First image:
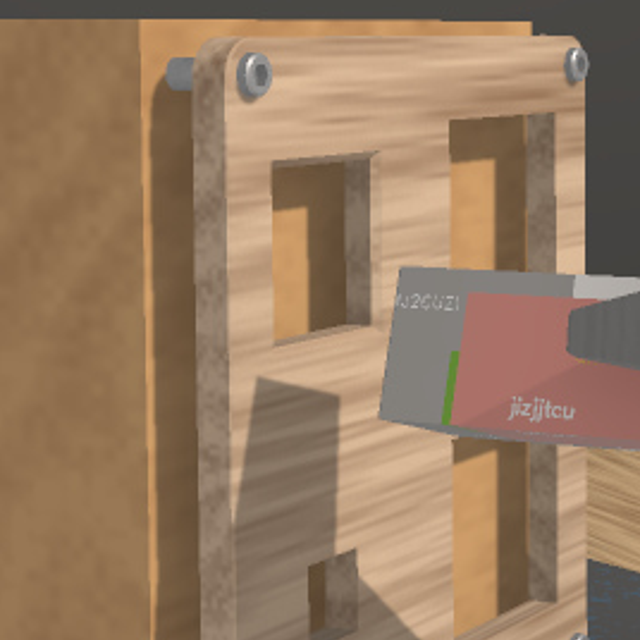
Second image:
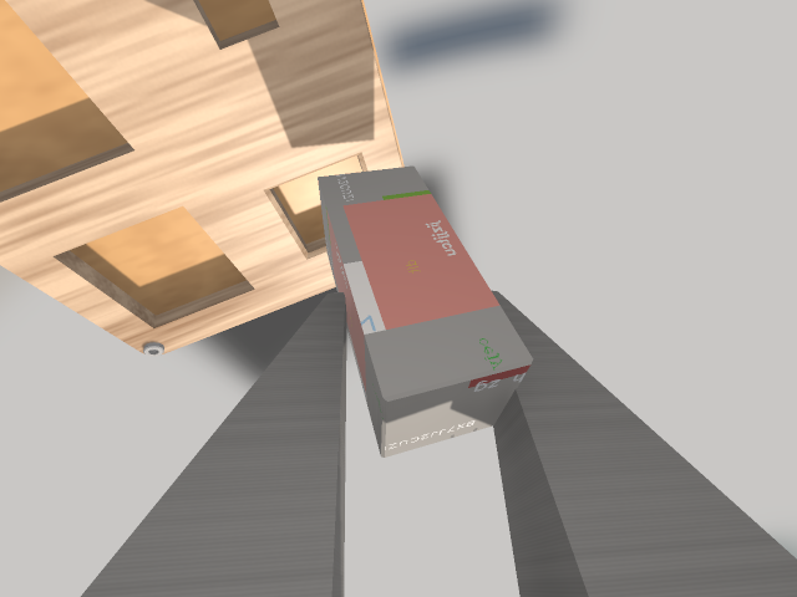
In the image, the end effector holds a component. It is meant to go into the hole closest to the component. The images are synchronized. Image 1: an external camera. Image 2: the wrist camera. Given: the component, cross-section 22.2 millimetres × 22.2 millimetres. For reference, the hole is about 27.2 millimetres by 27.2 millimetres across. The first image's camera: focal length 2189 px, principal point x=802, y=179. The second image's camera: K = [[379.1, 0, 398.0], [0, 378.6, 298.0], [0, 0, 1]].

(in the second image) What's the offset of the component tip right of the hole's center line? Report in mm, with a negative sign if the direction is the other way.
9.3
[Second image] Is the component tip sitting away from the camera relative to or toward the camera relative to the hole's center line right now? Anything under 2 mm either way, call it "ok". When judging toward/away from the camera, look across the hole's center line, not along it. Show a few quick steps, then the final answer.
The second image: leading end at x=367, y=211, hole at x=331, y=210
The first image: leading end at x=426, y=352, hole at x=329, y=250
Let g be the gap along the axis, d the offset away from the second image's camera, and s the offset to the right in the second image
s ≈ 9.3 mm
In the second image it looks 2.3 mm out along the axis: 0.59 g + 0.81 d - 0.05 s = 2.3
In the first image it looks 14.9 mm out along the axis: 0.83 g - 0.04 d - 0.56 s = 14.9
Solving: g = 23.6 mm, d = -13.8 mm
Answer: toward
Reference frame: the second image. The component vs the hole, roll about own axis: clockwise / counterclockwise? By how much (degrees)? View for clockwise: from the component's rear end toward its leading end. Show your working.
Across its leading end, its midline runs from x=324, y=217 to x=408, y=205
Matched to the hole, that would run from x=327, y=226 to x=407, y=195
So it's rolled about 16° clockwise
Answer: 16° clockwise
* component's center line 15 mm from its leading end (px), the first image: x=516, y=358
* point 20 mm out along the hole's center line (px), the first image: x=440, y=256
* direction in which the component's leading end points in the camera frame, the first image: [-0.93, -0.03, 0.37]
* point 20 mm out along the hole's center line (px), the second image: x=344, y=252
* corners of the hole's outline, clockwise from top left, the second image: x=269, y=191, x=358, y=157, x=382, y=226, x=308, y=255
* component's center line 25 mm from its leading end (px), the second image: x=396, y=281
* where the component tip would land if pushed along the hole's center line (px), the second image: x=347, y=162
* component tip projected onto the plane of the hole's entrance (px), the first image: x=292, y=343
